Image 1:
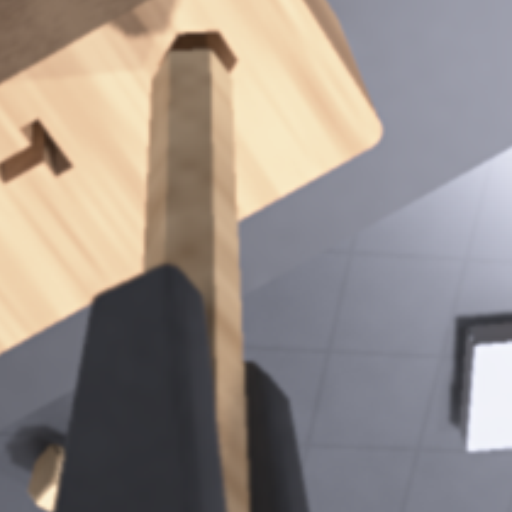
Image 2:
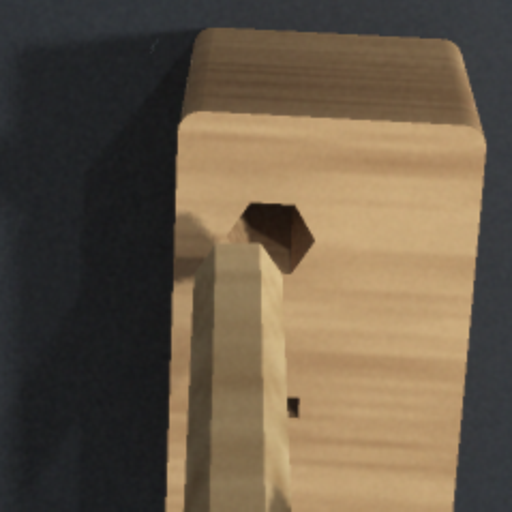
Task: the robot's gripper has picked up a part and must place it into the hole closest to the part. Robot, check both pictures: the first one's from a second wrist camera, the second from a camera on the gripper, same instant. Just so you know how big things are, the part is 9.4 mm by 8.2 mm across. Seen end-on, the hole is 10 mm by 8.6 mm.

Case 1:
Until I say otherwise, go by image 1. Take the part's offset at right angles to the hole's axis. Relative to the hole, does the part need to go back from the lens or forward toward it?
Back from the lens, 3 mm.
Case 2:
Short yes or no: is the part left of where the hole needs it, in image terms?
Yes
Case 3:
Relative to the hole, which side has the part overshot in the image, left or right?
Left
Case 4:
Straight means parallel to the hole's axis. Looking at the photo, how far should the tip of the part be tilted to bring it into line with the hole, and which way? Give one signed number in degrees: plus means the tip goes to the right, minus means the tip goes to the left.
-7°
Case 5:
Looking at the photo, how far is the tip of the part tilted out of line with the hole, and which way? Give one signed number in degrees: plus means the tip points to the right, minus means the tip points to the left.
7°
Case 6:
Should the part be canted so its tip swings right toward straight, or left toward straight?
Left
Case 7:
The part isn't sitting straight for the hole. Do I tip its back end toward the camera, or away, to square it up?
Toward
